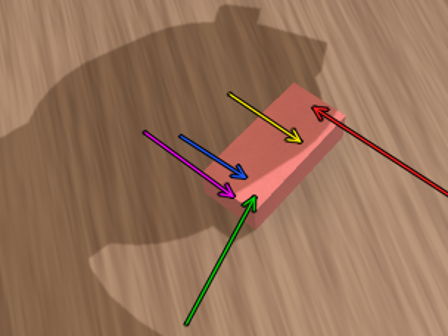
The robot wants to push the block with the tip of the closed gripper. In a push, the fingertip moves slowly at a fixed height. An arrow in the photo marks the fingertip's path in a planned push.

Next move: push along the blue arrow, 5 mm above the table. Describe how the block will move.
It slides, and turns counterclockwise by about 30° (seen from above).
